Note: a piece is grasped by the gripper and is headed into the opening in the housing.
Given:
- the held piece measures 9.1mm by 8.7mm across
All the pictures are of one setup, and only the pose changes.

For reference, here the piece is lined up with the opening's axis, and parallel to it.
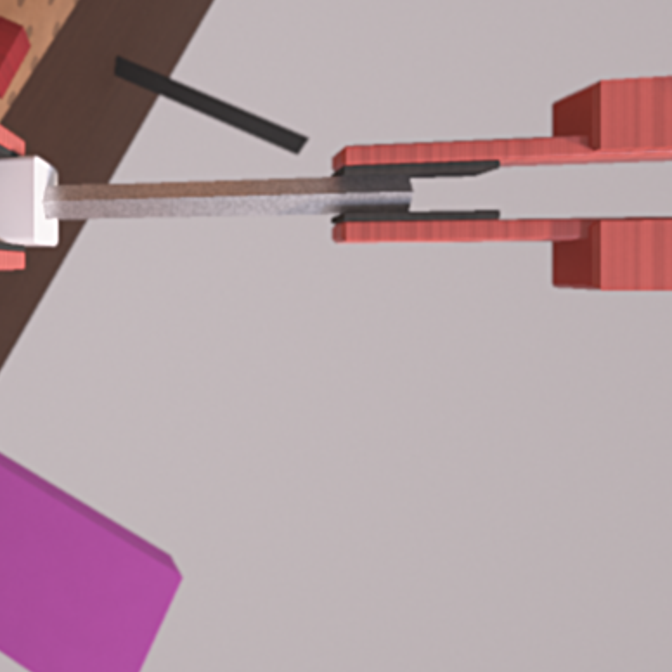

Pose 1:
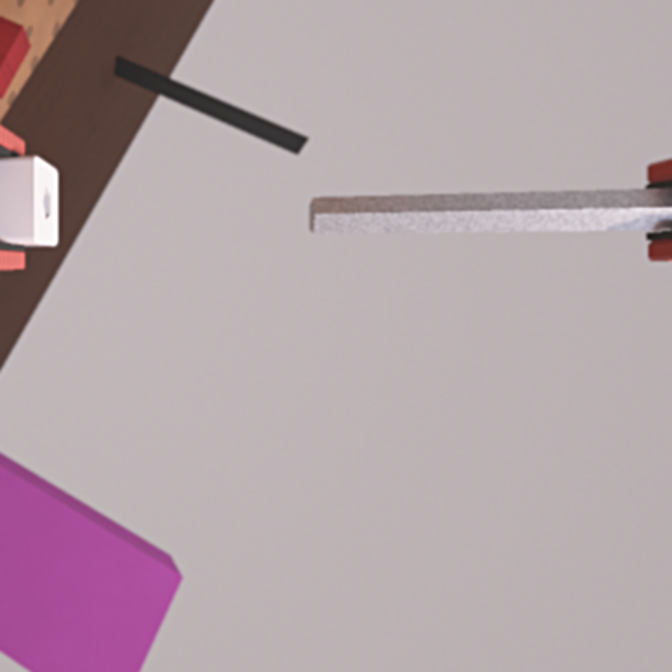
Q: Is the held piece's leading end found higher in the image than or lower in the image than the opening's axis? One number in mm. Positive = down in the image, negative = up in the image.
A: 4.8
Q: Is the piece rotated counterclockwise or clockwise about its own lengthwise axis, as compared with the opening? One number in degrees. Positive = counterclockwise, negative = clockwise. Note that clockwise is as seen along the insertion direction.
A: -1
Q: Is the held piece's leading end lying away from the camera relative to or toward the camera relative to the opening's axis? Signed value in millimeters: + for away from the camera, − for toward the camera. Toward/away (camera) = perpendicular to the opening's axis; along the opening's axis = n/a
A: 1.2
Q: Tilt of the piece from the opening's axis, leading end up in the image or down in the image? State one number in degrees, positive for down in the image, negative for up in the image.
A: 0
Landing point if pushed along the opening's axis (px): (48, 220)

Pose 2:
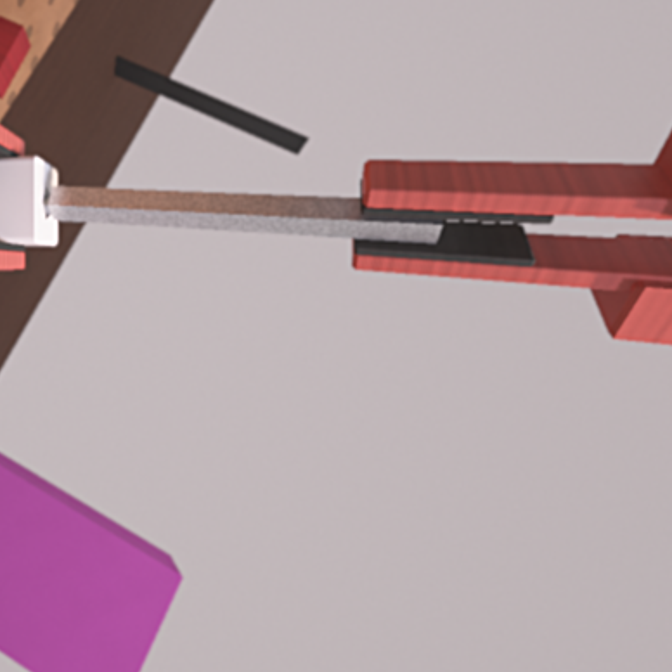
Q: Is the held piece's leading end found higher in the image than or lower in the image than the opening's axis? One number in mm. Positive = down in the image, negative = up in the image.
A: -0.2
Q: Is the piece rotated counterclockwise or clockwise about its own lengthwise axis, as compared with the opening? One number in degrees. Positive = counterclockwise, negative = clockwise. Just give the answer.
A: 15
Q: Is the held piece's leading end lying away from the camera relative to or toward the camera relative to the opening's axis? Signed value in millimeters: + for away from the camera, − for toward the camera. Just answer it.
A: -1.8
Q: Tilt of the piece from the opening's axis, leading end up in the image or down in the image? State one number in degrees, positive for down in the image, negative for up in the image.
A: -4
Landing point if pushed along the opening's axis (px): (45, 202)

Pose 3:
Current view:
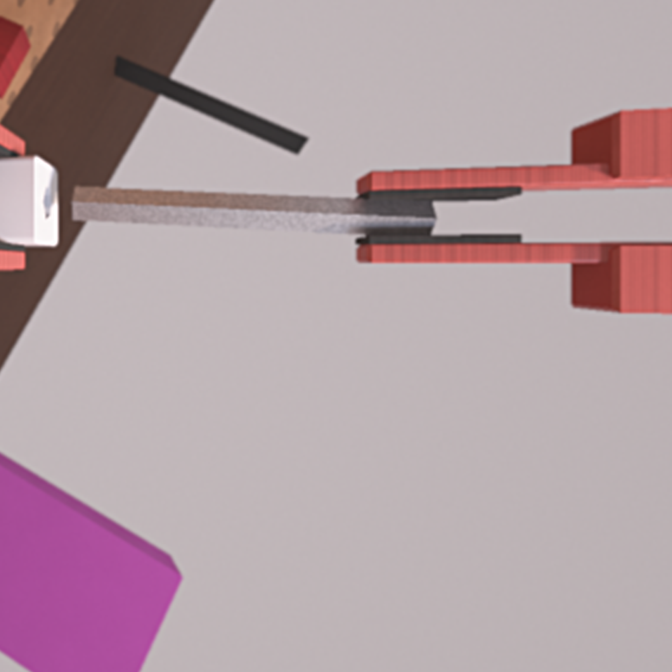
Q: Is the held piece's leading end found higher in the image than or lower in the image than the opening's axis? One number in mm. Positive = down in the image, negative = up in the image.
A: 0.3
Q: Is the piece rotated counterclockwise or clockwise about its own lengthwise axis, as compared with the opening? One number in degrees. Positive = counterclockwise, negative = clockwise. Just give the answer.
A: 0
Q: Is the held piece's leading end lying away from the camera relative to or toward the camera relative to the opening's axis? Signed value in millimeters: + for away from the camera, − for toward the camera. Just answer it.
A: 2.0
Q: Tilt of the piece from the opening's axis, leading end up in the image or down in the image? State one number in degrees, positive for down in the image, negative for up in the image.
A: -4
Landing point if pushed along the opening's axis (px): (49, 204)

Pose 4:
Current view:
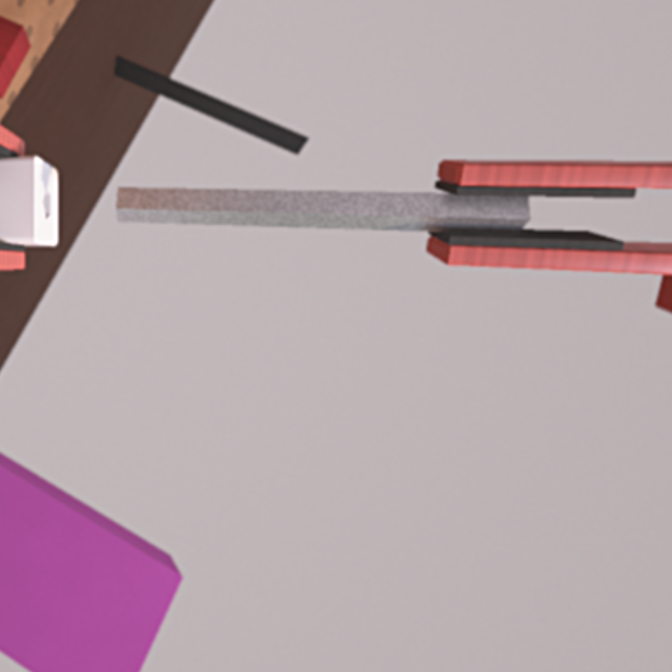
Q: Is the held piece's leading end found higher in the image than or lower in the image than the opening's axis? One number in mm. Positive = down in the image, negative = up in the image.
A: 0.4
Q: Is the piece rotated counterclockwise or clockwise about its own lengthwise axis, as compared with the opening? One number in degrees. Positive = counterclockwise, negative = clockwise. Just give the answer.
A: 22
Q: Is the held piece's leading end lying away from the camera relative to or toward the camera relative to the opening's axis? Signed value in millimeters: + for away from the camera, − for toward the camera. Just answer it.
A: -6.9
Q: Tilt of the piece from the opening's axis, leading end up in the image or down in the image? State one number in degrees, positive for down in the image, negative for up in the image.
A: -3
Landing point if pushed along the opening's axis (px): (40, 205)

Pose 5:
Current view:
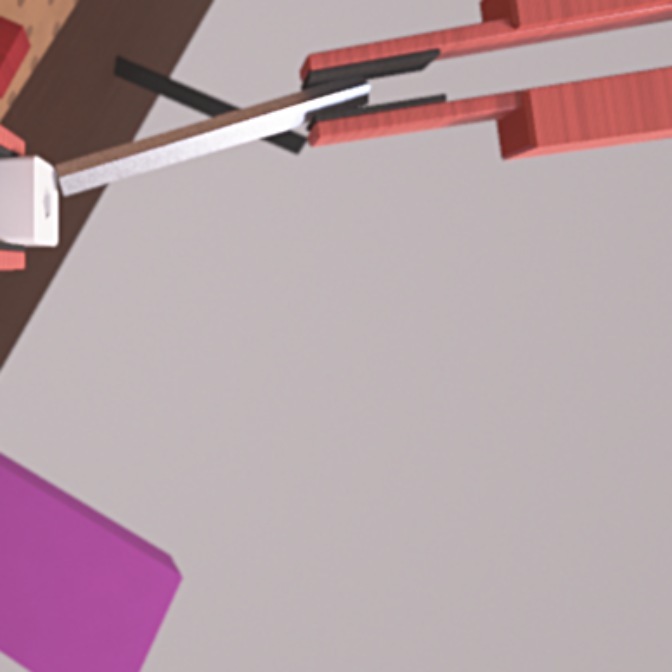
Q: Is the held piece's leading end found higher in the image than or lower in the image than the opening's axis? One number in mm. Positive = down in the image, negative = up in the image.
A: -6.0
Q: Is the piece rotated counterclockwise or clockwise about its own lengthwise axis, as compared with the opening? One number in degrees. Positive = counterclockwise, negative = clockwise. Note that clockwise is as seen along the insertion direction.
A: -1
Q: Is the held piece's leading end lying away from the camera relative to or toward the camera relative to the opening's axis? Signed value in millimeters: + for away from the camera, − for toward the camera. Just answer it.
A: 8.8
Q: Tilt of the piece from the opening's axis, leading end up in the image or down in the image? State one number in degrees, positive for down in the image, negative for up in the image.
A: 15
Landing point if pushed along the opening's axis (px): (54, 181)
